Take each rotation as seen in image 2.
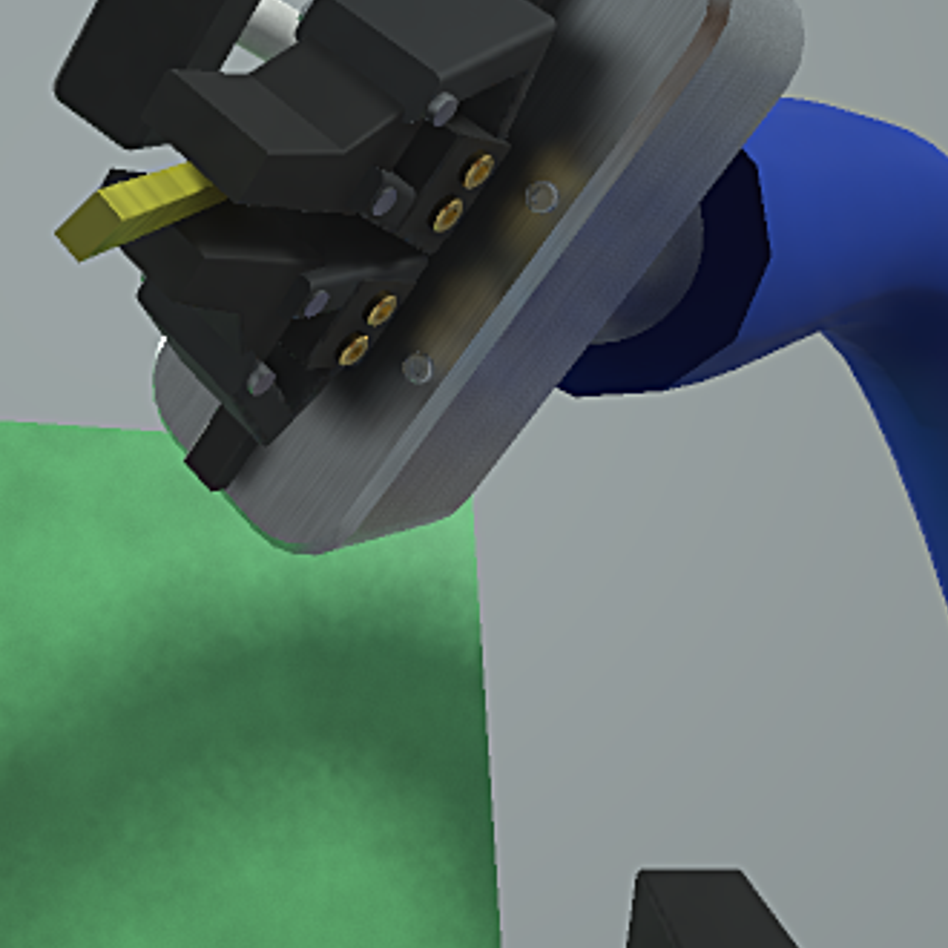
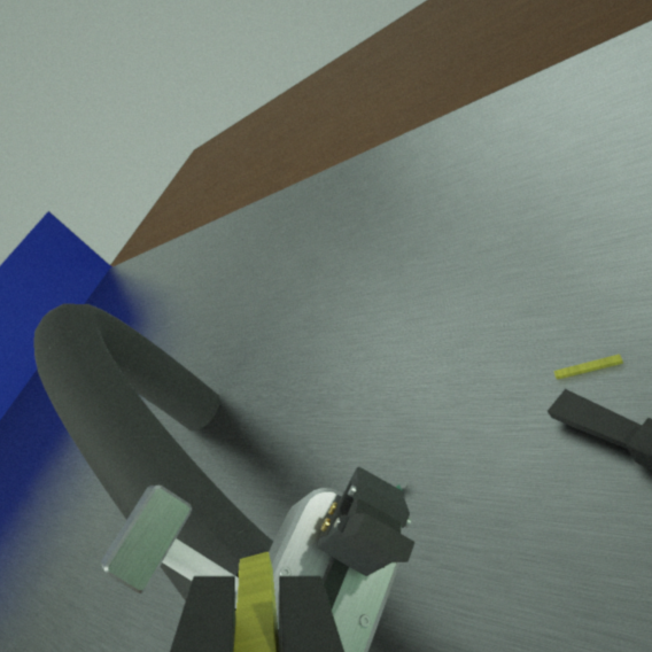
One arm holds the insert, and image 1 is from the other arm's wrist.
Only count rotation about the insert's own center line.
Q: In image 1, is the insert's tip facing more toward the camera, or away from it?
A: Toward
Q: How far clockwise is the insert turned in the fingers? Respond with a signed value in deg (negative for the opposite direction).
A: -14.4
